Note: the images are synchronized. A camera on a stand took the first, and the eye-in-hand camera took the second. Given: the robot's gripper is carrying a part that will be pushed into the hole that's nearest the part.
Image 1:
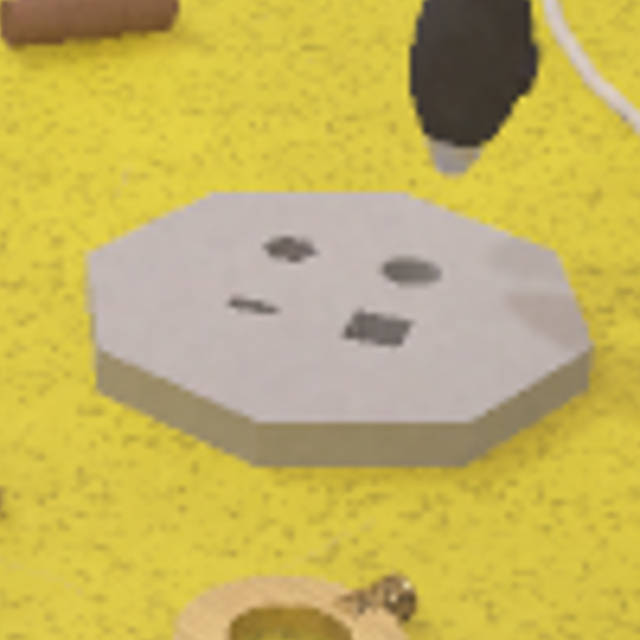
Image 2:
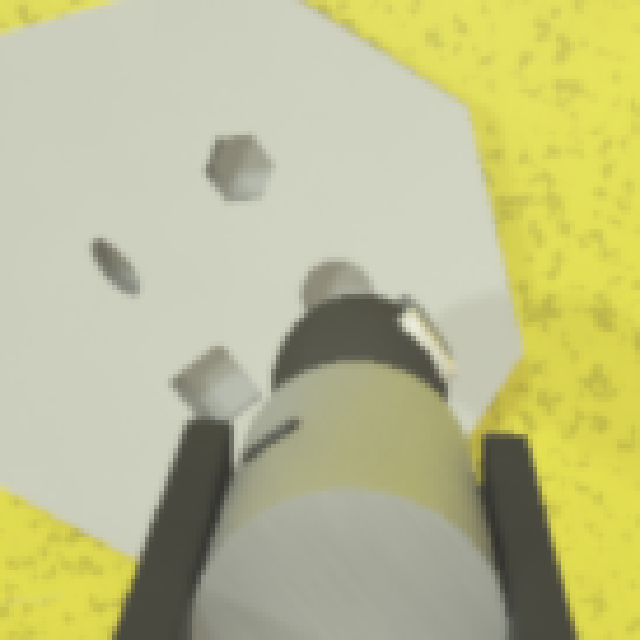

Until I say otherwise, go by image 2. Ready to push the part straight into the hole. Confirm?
Not yet. Tilt the part's tail end 3.8° left, pivoting on its tip. Shift the part 5.2 mm left and 2.0 mm up in the image. Then slide it straight in.

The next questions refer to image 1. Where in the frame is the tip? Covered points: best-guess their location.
[450, 170]

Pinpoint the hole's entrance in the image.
[411, 270]

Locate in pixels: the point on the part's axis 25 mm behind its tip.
[472, 40]

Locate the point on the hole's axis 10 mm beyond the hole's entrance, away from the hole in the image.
[416, 222]

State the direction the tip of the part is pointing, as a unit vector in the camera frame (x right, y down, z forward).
[-0.06, 0.84, 0.55]

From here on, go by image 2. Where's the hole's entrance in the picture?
[337, 297]

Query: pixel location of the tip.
[362, 341]

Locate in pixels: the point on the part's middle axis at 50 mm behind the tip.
[357, 459]

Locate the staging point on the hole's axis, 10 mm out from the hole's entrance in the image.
[331, 311]

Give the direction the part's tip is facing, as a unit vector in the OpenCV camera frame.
[-0.03, -0.38, 0.93]

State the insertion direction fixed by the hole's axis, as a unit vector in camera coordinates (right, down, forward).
[0.04, -0.37, 0.93]

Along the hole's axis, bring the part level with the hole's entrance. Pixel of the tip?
[372, 311]

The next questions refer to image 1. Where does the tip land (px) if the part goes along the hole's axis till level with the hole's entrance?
[440, 268]

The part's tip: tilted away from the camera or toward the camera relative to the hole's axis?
toward
